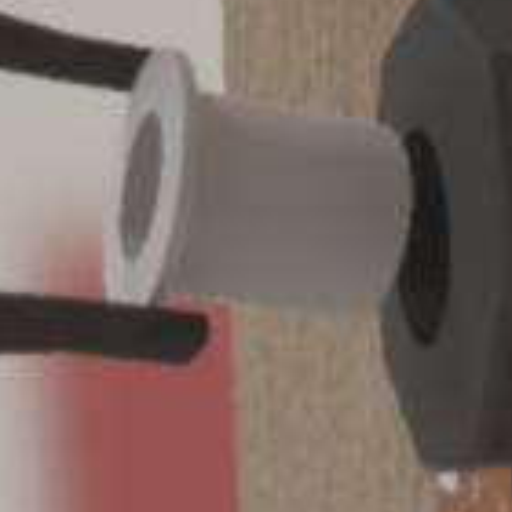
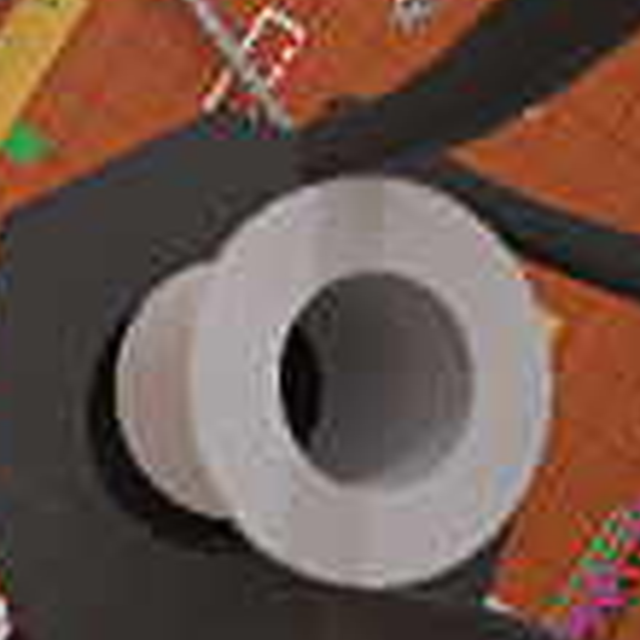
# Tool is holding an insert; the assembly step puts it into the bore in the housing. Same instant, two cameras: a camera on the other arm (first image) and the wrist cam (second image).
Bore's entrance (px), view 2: (227, 414)
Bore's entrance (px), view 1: (418, 237)
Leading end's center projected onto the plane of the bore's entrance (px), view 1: (415, 219)
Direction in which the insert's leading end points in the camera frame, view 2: [-0.26, -0.02, 0.97]
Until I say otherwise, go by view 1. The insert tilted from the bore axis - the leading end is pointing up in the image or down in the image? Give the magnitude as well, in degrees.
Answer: 10° down
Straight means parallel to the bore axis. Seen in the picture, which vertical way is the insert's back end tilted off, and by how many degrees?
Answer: Up, 10°
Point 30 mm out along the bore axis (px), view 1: (213, 246)
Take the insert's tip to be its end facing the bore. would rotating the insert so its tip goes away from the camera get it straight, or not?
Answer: no
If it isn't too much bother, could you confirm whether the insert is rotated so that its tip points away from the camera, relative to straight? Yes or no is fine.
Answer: Yes
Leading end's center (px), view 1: (364, 221)
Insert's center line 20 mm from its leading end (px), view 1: (235, 201)
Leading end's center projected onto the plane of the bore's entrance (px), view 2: (229, 388)
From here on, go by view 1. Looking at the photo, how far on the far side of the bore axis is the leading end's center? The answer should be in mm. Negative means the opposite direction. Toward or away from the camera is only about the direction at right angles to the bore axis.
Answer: 1
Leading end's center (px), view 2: (237, 388)
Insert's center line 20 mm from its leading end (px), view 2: (315, 384)
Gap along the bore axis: 8 mm
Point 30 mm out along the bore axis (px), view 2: (263, 422)
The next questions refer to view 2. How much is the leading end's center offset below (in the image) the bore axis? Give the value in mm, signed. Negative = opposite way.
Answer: -3
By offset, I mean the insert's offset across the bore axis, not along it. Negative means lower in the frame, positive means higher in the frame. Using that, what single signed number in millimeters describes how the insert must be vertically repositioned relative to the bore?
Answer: -3 mm
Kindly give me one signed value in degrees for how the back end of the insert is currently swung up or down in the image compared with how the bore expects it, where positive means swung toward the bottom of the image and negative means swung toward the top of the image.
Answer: -2°
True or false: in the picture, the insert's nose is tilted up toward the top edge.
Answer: False
